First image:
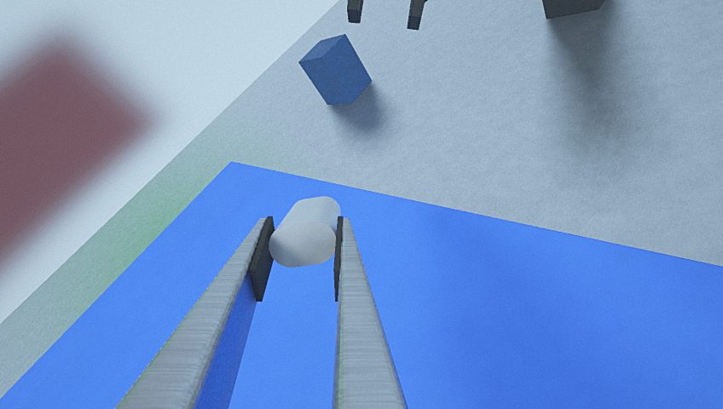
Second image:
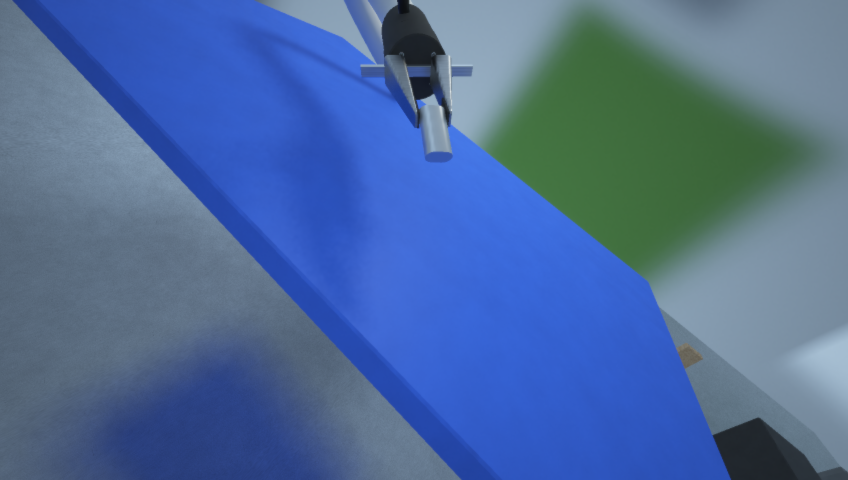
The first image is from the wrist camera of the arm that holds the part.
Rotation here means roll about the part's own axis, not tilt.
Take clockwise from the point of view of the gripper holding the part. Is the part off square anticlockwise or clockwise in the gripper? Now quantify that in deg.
anticlockwise, 9°
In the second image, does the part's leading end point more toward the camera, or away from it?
toward
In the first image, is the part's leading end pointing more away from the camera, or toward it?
away
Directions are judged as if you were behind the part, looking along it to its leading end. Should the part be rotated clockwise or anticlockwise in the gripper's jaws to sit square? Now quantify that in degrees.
clockwise, 9°
